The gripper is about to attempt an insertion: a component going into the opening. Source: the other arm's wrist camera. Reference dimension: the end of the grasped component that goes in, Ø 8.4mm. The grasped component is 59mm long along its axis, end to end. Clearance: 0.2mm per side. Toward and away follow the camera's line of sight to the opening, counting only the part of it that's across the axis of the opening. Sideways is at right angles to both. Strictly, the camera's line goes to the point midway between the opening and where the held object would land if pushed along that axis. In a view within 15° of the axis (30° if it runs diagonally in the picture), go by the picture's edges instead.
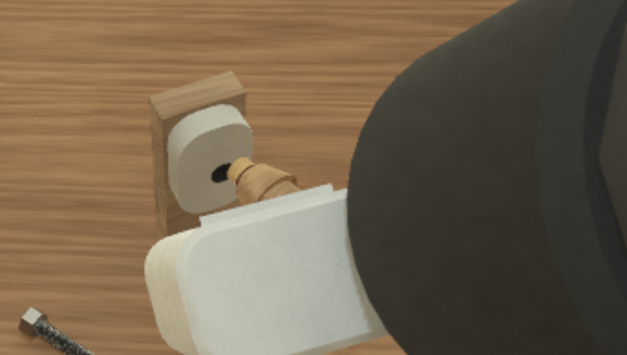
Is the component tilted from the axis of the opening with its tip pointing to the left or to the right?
left
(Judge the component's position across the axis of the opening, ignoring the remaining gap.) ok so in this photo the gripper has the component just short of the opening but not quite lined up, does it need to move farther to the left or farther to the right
farther to the left
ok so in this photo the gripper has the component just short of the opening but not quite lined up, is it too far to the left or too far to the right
too far to the right
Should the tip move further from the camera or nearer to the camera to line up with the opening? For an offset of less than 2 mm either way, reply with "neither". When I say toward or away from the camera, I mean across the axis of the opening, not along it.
further
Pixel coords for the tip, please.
[237, 167]
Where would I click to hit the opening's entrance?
[223, 173]
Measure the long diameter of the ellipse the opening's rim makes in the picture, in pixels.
28
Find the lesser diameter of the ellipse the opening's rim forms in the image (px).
16
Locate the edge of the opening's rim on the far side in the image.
[227, 179]
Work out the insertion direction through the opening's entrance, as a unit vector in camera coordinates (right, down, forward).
[-0.34, -0.66, 0.68]
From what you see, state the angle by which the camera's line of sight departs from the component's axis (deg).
63
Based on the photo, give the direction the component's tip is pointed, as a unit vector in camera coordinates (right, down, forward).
[-0.58, -0.57, 0.59]
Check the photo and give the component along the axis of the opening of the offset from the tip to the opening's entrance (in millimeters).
9.3
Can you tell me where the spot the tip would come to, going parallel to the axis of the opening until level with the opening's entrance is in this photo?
[224, 146]
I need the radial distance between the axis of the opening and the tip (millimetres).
12.8
